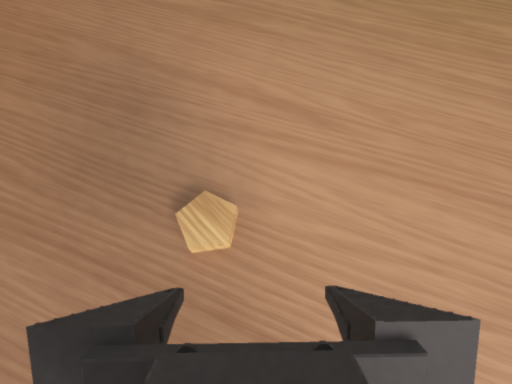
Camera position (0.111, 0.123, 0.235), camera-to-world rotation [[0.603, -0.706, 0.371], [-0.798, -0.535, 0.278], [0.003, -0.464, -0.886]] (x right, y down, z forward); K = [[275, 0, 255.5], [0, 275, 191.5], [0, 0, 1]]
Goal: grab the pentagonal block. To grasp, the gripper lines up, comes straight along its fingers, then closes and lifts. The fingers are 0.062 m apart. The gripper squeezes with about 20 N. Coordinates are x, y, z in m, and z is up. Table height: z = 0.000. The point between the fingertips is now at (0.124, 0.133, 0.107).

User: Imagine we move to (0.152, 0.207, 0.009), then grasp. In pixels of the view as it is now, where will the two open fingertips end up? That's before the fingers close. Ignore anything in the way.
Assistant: (170, 226) and (242, 226)

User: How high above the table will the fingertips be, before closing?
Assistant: 0.009 m

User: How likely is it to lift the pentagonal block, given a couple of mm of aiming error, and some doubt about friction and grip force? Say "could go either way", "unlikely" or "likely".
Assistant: likely

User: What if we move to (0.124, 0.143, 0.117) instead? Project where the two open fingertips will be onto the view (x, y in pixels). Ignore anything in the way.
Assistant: (161, 275) and (309, 273)

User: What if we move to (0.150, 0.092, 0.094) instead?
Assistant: (291, 307) and (421, 305)
